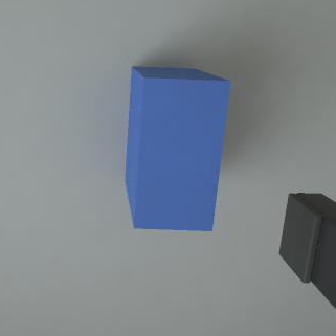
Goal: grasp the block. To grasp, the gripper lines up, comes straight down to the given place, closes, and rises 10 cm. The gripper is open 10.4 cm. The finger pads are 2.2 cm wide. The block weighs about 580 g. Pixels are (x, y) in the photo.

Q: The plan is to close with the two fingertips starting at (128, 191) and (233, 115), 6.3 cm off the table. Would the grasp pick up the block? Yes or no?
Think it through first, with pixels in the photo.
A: Way in: a finger hits the block at (137, 218).
Answer: No
